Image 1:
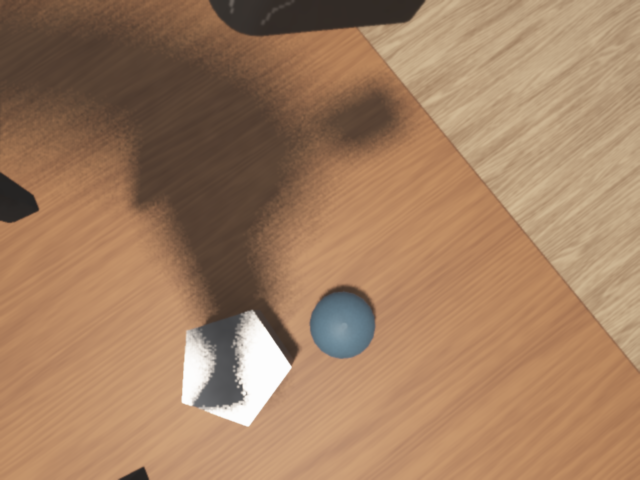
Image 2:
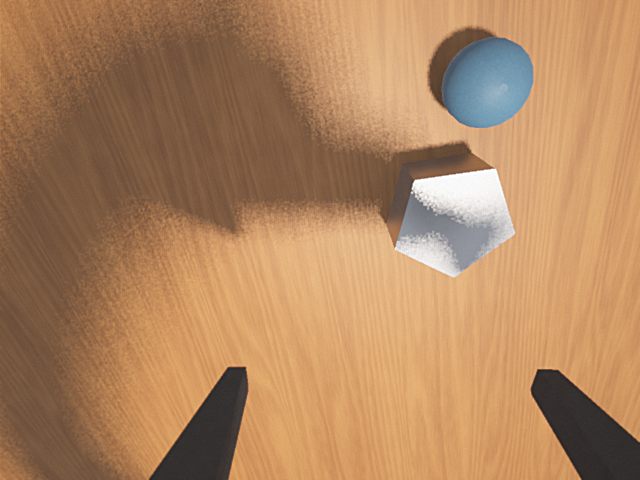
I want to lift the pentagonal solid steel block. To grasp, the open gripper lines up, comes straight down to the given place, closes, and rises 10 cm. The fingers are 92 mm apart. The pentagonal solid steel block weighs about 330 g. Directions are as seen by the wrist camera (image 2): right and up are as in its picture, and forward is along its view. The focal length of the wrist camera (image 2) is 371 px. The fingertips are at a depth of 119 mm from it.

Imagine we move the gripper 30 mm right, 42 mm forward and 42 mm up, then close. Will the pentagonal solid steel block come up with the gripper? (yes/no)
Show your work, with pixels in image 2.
Open fingertips: [335, 244] and [547, 245]
Their height above the table: 22 mm
Way in: clear.
The fingers overlap it by 3 mm from their tips.
Width at the pads: 43 mm
Once gripped, the pads press on it about 20° from head-on.
Weight: about 330 g
Center of mass: [445, 212], 11 mm horizontally from the middle of where it's gripped
The pads can hold that.
Answer: yes
